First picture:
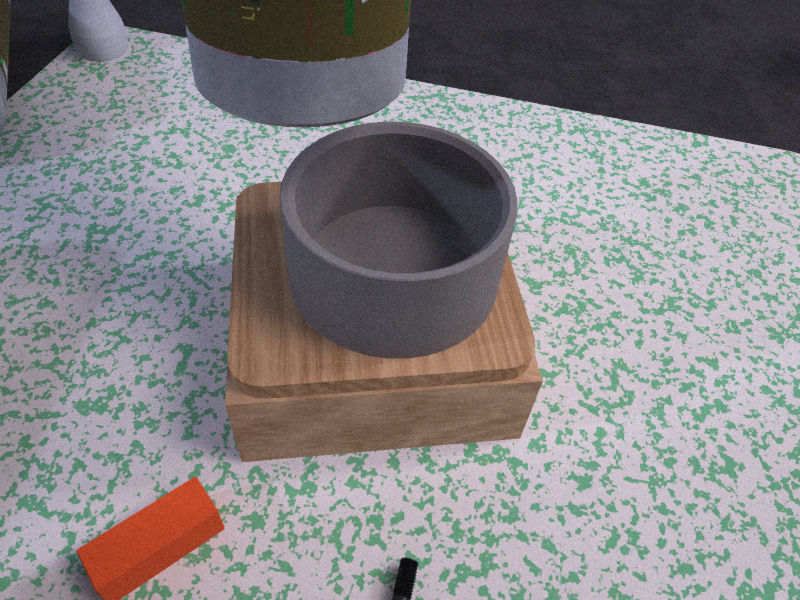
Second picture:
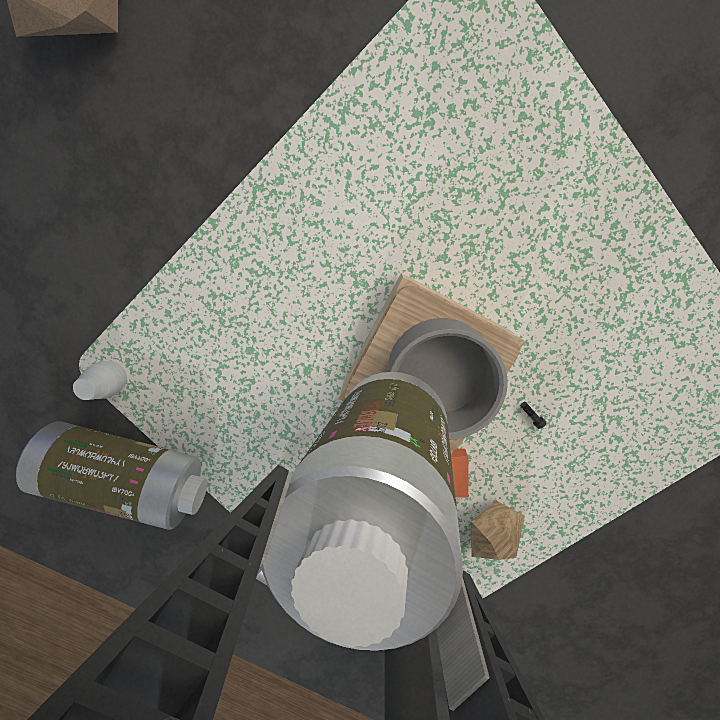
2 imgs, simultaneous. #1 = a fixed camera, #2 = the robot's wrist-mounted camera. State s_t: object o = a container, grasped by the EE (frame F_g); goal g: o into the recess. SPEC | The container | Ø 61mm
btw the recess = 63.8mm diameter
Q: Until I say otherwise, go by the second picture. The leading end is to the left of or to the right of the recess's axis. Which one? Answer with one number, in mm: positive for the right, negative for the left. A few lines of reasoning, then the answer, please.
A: Leading end at (393, 422), recess at (447, 387)
Gap along the axis ≈ 23.7 mm
Pushed straight in, it lands at (392, 406)
Its miss has a component of 57.9 px to the left
Scale that way ≈ 1.62 px/mm
Offset = 57.9 / 1.62 = 35.7 mm
So: -35.7
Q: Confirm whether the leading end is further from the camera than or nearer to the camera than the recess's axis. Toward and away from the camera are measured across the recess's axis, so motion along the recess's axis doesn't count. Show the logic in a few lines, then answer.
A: The second picture: leading end at (393, 422), recess at (447, 387)
The first picture: leading end at (302, 81), recess at (399, 191)
Let g be the gap along the axis, d the offset away from the second picture's camera, and s the offset to the right in the second picture
s ≈ -35.8 mm
In the second picture it looks 7.4 mm out along the axis: 0.37 g + 0.91 d + 0.17 s = 7.4
In the first picture it looks 30.1 mm out along the axis: 0.76 g - 0.5 d - 0.42 s = 30.1
Solving: g = 23.3 mm, d = 5.3 mm
So: Further
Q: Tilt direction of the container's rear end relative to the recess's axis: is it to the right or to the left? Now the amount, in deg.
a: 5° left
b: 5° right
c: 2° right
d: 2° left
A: a
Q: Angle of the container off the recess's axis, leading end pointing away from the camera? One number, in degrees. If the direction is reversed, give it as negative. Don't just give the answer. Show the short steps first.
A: If it were straight, the container would be seen about 25° from end-on
It's seen about 20° from end-on
Its rear end leans 25 - 20 = 5° nearer to the camera, so its leading end points further from the camera
So: 5
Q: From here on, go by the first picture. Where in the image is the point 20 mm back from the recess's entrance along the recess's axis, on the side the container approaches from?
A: (403, 137)
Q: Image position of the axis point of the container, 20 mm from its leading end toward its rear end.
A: (299, 11)
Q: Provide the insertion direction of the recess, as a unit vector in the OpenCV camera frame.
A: [-0.05, 0.64, 0.77]
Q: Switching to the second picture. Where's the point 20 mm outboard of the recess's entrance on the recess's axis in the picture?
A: (452, 399)
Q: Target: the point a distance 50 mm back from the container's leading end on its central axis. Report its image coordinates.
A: (383, 459)
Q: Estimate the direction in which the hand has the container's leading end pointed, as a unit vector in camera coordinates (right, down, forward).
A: [0.18, -0.21, 0.96]
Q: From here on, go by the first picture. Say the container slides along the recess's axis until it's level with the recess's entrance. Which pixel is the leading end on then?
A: (306, 146)
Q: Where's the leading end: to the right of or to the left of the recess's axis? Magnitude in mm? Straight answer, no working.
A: Left, 29.1 mm
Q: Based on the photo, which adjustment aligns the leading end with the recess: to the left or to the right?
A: Right
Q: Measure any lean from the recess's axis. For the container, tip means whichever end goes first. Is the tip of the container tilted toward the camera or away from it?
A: toward
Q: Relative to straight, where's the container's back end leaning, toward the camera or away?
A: It's leaning away from the camera.
